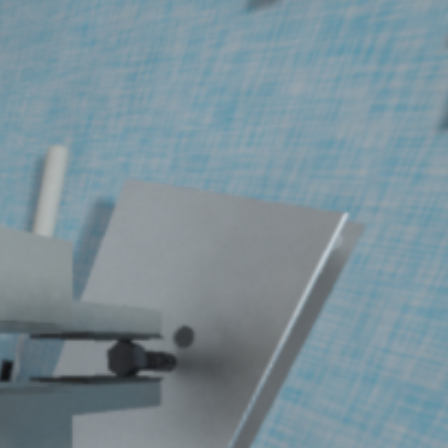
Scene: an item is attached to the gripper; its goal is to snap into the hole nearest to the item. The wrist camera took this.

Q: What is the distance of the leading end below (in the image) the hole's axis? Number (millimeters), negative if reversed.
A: 7.9
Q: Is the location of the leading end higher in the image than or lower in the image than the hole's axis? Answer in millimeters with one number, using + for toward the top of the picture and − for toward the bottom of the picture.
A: -7.9
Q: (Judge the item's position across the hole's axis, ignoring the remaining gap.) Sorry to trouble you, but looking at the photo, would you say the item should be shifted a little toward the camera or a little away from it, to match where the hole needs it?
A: toward
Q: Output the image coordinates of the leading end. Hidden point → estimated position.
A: [167, 362]
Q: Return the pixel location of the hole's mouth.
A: [183, 336]
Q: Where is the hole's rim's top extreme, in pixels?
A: [184, 325]
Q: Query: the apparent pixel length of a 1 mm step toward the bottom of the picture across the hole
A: 3.5
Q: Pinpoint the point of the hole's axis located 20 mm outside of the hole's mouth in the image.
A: [142, 331]
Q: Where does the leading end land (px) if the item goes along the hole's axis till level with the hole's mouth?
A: [171, 362]
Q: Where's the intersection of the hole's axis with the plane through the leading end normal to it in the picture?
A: [179, 336]
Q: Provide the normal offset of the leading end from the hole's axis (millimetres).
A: 8.2 mm
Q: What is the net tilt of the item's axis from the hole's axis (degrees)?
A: 0.0°
